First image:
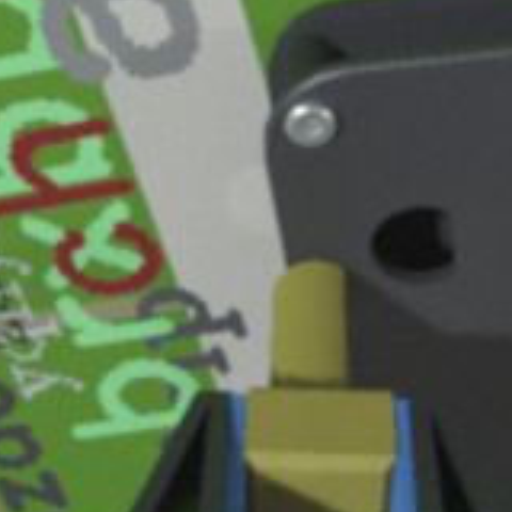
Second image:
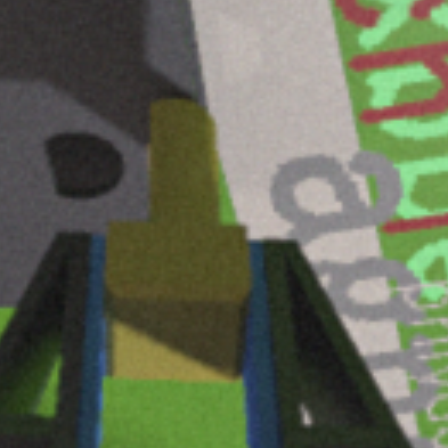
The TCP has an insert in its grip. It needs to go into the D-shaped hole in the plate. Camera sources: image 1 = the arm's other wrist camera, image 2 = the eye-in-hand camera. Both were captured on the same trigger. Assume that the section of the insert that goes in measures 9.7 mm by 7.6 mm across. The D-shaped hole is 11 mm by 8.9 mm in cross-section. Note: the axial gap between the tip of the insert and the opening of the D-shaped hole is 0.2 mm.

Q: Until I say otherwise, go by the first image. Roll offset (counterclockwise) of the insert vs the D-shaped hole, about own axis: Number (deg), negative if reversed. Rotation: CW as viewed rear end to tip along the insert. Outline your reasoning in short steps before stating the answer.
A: Across its tip, its midline runs from [287, 289] to [345, 291]
Matched to the D-shaped hole, that would run from [287, 293] to [345, 287]
So it's rolled about 10° clockwise
So: -10

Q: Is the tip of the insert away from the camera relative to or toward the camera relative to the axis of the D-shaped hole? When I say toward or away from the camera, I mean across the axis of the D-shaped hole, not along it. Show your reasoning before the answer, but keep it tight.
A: The first image: tip at [316, 290], D-shaped hole at [421, 246]
The second image: tip at [174, 127], D-shaped hole at [77, 166]
Let g be the gap along the axis, d the offset away from the first image's camera, and s the offset to the right in the first image
s ≈ -11.6 mm
In the first image it looks 3.8 mm out along the axis: 0.67 g + 0.74 d + 0.05 s = 3.8
In the second image it looks -5.2 mm out along the axis: 0.71 g - 0.69 d + 0.12 s = -5.2
Solving: g = 0.2 mm, d = 5.7 mm
So: away

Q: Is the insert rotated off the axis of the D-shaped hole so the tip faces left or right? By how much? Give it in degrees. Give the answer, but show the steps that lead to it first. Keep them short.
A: Tip at [316, 290]
20 mm back along its center line: [317, 436]
If it were straight, that would be at [317, 436]
The difference has a component of 0.0 px right
At about 10.3 px/mm, that's 0.0 / 10.3 = 0.0 mm
Its rear end leans asin(0.0 / 20) = 0° that way
So: 0°
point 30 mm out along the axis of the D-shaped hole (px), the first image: [446, 478]
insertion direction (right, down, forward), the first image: [0.03, -0.52, 0.86]
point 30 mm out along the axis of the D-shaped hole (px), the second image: [58, 393]
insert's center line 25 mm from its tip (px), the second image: [175, 309]
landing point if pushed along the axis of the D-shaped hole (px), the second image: [174, 126]
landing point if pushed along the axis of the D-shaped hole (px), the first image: [316, 289]

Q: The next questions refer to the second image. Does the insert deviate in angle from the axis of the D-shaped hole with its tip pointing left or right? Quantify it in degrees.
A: 0°
